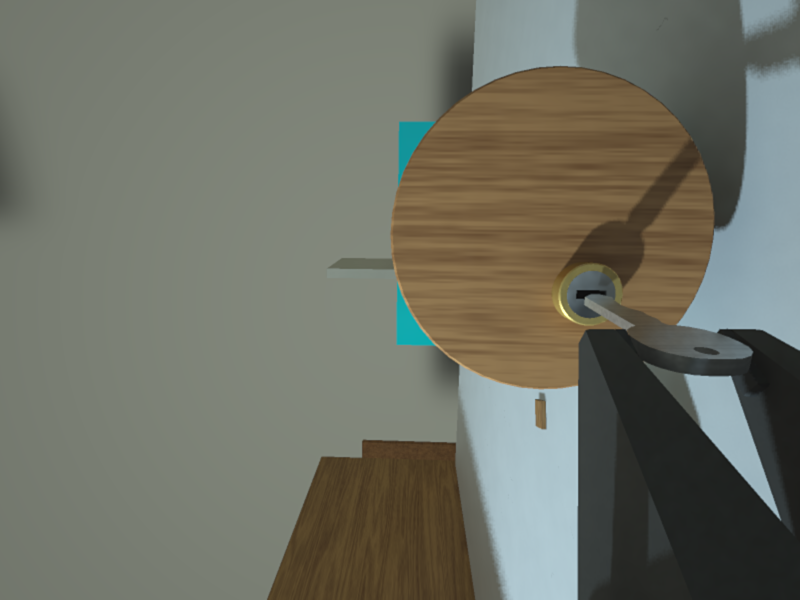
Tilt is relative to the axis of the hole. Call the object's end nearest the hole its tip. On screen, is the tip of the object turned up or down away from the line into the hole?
up

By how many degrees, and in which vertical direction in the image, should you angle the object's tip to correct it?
6° down

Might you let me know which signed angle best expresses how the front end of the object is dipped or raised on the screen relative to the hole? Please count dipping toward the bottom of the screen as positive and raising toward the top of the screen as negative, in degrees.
-6°

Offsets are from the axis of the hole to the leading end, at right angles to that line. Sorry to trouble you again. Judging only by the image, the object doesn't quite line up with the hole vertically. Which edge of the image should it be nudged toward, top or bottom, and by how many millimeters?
Top, 0.7 mm

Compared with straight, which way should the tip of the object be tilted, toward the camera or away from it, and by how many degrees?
Away from the camera, 4°

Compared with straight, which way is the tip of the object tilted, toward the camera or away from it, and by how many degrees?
Toward the camera, 4°
